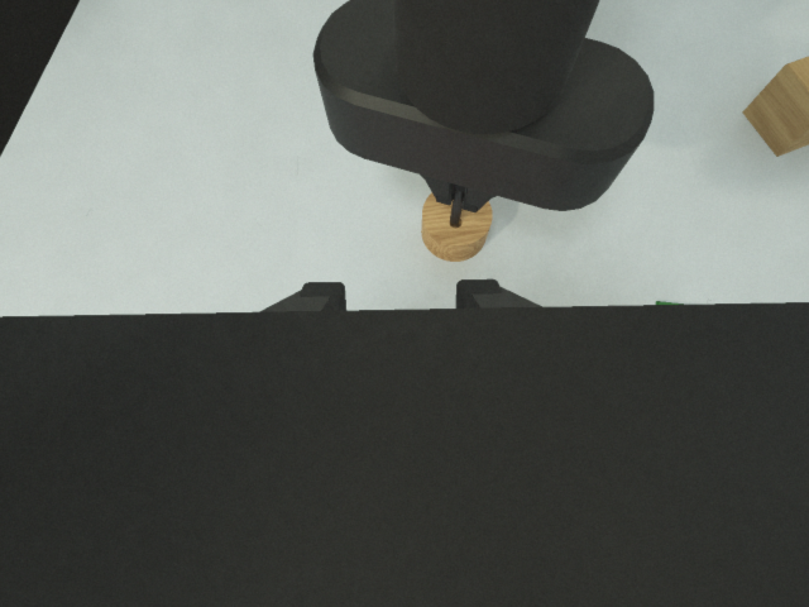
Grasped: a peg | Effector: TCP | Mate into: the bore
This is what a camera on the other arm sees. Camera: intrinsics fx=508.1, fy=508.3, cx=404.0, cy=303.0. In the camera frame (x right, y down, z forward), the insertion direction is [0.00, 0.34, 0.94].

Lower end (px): (454, 219)
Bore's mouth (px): (455, 222)
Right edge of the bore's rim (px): (461, 223)
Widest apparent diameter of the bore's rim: 13 px
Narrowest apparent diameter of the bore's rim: 11 px
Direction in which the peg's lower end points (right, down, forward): [0.00, 0.33, 0.94]
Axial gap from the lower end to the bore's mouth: 3 mm
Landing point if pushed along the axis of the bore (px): (454, 222)
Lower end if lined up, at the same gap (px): (455, 219)
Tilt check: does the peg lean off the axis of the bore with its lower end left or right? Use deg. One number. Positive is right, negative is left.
0
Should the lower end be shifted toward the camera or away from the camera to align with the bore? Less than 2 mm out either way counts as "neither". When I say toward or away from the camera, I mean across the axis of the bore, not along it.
neither
